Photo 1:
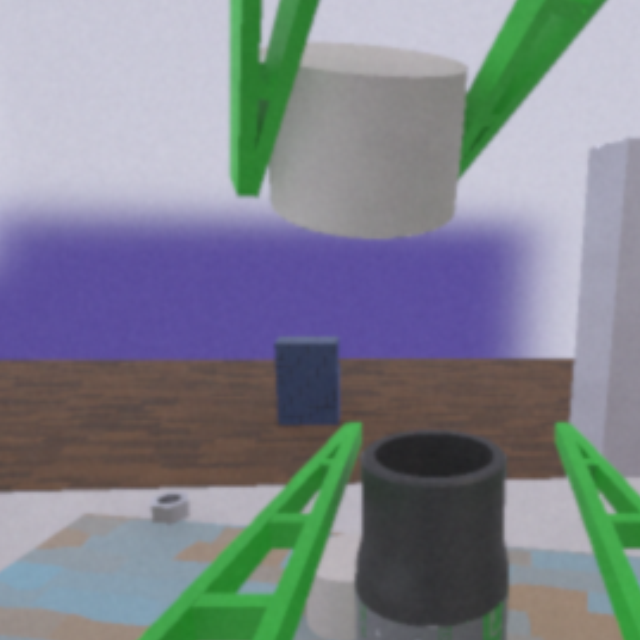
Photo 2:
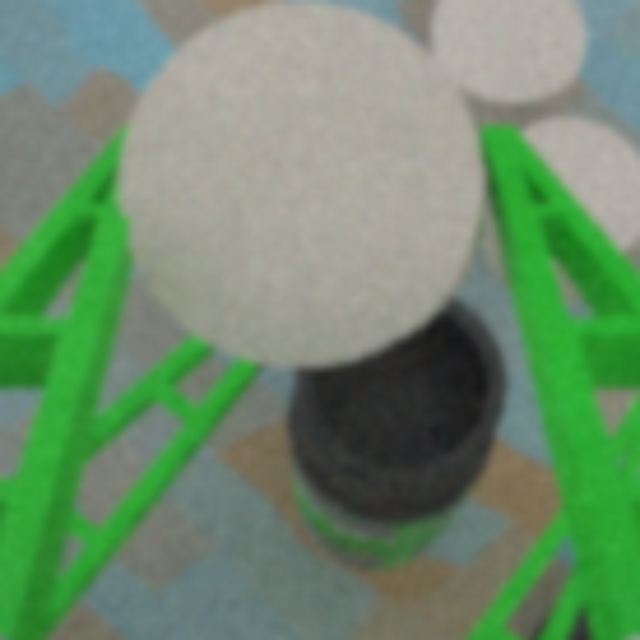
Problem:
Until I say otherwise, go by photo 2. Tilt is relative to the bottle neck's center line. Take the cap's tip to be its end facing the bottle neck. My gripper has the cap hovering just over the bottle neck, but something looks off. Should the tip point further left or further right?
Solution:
Further left.
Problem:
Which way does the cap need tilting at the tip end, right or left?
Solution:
Left
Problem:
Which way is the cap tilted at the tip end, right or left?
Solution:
Right
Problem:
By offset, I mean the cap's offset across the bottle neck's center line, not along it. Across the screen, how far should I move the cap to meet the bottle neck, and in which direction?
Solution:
11.5 mm to the right
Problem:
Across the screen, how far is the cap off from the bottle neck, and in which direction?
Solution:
11.5 mm to the left
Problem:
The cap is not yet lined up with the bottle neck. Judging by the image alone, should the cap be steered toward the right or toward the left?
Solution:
Toward the right
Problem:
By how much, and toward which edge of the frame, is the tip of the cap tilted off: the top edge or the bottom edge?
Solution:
17° toward the top edge
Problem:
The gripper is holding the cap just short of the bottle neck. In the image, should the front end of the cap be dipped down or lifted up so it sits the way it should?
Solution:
down
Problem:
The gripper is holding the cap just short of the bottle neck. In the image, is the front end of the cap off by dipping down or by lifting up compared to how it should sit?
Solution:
up
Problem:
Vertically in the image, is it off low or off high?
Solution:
High
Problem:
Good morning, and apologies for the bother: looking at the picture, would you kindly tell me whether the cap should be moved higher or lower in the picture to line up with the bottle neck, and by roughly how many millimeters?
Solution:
Lower, by 10.7 mm
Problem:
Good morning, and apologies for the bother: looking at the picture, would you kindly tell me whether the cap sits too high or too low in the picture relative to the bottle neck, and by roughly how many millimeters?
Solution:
Too high, by 10.7 mm
